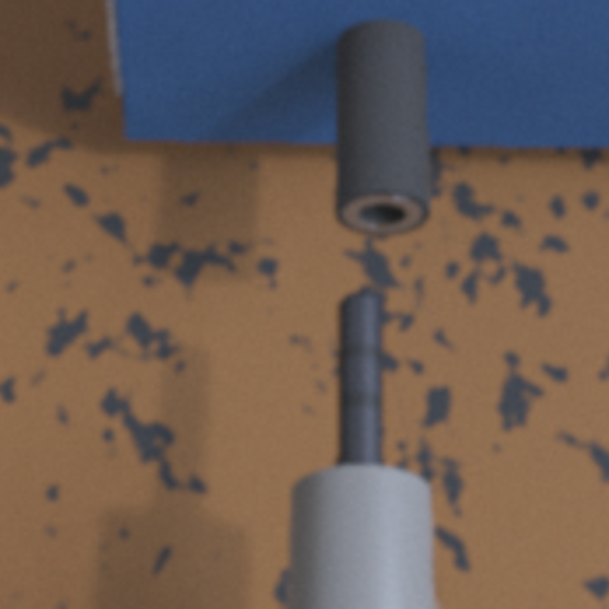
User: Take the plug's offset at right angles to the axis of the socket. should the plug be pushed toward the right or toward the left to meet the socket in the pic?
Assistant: toward the right

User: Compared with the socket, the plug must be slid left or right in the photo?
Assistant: Right
